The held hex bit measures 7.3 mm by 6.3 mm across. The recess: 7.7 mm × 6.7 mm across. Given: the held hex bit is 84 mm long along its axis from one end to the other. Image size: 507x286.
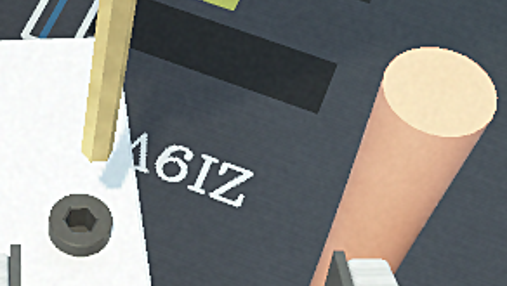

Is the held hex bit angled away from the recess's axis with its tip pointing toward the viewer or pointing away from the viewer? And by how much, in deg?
0 degrees

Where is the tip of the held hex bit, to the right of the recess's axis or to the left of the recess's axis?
Right
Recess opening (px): (81, 218)
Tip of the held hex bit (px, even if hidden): (96, 151)
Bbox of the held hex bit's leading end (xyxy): [83, 141, 110, 161]
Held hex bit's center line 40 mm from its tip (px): (113, 32)
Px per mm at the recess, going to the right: 4.2
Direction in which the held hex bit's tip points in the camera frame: [-0.02, 0.55, 0.83]

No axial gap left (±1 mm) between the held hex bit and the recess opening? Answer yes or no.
No
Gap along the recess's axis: 28 mm
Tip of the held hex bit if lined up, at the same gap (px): (90, 152)
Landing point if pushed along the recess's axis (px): (87, 218)
